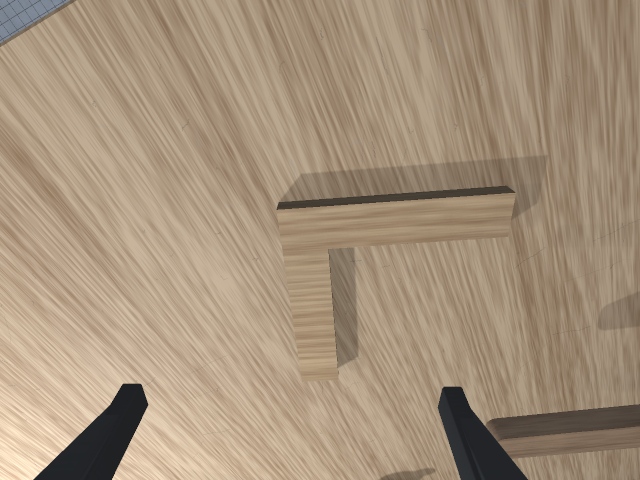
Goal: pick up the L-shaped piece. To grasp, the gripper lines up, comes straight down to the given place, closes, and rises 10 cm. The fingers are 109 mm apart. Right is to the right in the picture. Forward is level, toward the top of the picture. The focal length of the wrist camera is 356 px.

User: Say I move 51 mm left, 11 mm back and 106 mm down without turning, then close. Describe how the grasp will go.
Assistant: A finger hits the L-shaped piece on the way in.
